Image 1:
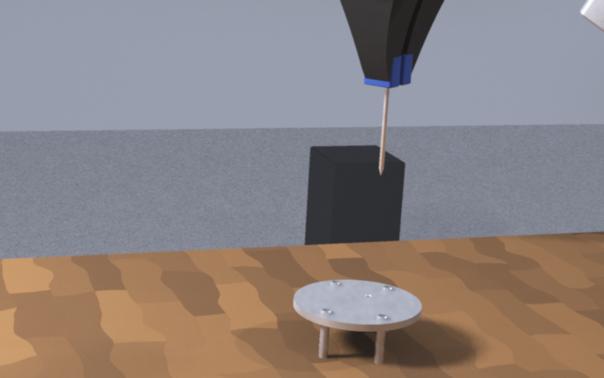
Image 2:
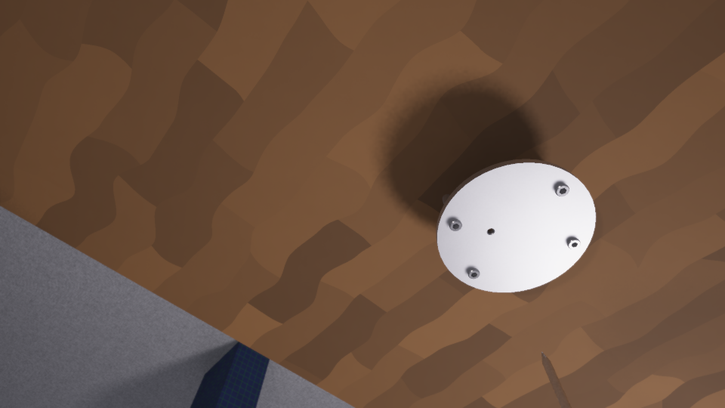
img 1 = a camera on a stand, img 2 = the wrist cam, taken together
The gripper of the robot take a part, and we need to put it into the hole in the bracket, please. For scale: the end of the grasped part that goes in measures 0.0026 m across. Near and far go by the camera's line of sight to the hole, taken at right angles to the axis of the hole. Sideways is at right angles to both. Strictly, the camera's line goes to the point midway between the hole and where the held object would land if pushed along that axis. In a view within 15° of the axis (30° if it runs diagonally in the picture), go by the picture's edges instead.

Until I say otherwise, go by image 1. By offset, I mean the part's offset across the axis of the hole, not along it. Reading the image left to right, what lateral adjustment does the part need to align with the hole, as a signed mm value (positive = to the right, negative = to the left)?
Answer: -2.1 mm

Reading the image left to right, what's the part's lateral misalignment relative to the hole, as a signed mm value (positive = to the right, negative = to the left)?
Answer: +2.1 mm

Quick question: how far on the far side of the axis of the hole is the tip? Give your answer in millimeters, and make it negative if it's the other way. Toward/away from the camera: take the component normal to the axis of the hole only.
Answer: 0.9

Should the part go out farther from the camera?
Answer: No

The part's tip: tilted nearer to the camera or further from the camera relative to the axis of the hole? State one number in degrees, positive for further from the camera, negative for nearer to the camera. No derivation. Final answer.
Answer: 0
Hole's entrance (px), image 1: (368, 296)
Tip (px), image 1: (380, 175)
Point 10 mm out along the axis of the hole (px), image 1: (369, 279)
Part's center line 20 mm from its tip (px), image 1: (383, 140)
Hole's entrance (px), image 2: (490, 231)
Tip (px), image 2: (541, 352)
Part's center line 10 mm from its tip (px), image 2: (554, 379)
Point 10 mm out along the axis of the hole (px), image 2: (496, 243)
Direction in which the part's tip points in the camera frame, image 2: [0.03, -0.49, 0.87]
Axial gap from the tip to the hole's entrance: 72.0 mm
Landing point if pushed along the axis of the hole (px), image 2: (487, 229)
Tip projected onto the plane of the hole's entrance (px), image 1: (371, 295)
